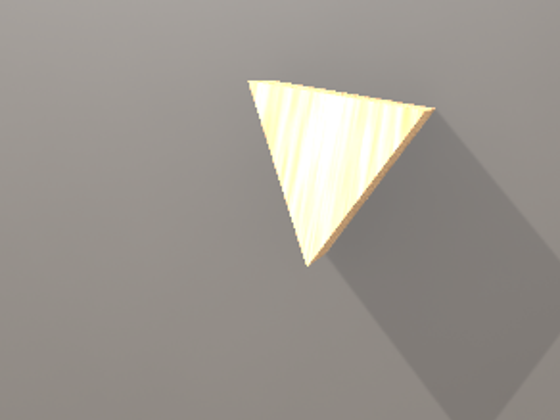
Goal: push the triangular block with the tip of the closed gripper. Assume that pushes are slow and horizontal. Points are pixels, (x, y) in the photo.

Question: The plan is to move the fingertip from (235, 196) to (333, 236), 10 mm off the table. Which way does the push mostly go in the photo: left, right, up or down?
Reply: right

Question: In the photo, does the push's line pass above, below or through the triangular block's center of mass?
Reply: Below it

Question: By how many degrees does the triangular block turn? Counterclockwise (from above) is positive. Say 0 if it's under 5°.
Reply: 34
